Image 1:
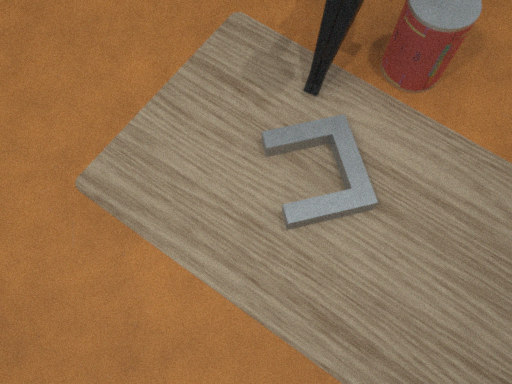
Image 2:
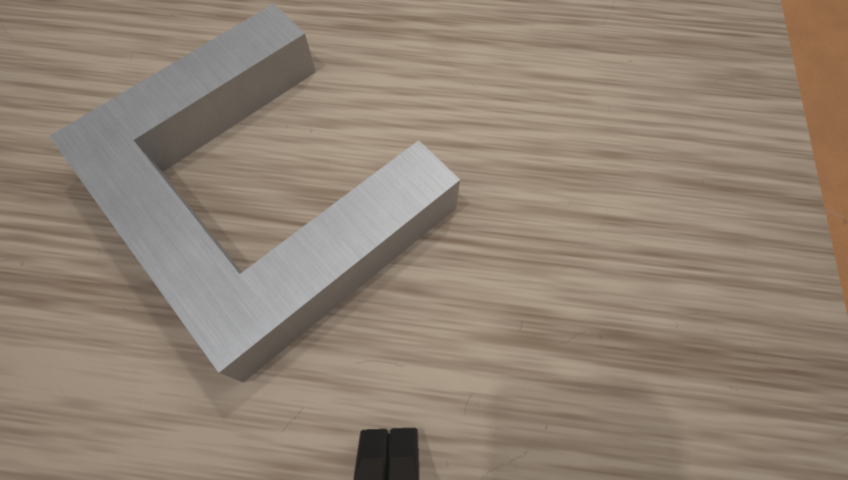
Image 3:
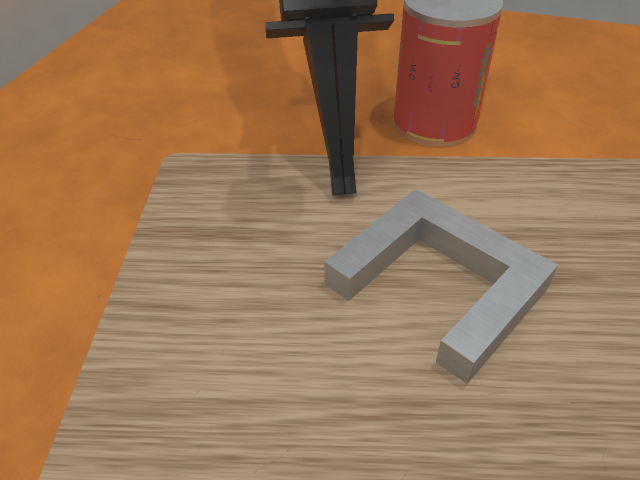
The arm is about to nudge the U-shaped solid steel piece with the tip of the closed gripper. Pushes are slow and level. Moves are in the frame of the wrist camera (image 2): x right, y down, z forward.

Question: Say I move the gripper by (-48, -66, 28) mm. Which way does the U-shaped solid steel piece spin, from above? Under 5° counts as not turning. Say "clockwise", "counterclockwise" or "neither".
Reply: neither

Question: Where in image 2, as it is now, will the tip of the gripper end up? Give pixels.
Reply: (262, 233)

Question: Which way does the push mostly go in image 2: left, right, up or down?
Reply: up

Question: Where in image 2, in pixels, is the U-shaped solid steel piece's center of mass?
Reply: (237, 189)

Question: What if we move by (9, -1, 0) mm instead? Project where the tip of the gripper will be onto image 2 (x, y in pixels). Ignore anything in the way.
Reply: (418, 440)

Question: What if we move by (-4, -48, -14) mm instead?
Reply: (372, 295)
